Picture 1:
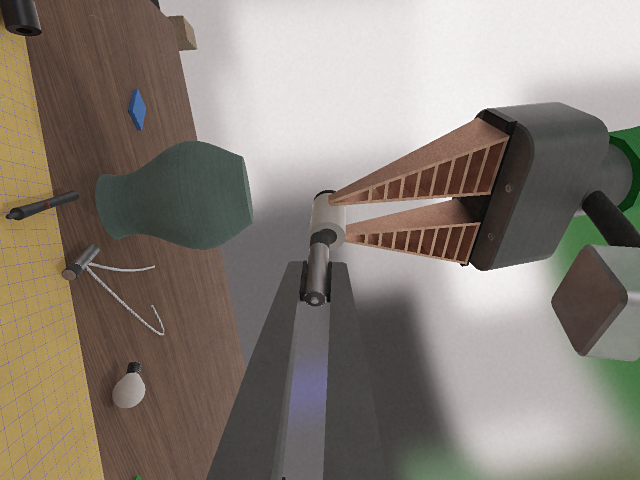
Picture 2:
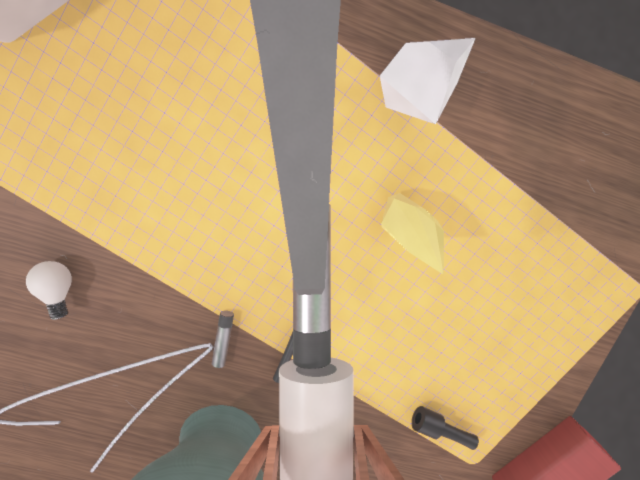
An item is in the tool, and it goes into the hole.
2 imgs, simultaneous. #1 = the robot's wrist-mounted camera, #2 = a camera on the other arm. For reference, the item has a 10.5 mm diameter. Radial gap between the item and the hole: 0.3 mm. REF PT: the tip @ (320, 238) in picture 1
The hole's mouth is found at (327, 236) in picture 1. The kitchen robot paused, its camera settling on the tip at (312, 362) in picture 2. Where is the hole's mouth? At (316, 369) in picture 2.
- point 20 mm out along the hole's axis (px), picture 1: (325, 261)
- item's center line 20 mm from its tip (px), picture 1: (318, 263)
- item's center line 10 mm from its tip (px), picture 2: (311, 327)
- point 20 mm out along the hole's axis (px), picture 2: (316, 295)
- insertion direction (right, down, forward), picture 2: [0.00, 1.00, 0.06]
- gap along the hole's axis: 0.4 mm
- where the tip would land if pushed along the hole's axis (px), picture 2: (312, 363)
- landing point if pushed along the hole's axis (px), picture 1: (320, 238)
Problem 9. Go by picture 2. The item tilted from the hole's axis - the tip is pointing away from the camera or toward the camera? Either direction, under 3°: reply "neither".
neither
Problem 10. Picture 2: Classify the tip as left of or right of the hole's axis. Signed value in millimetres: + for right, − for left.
-1.2
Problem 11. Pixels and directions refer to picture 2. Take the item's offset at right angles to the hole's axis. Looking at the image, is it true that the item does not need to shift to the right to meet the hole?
No
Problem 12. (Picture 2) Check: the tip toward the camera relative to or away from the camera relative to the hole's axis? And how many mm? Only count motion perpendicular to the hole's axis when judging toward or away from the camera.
3.8 mm away
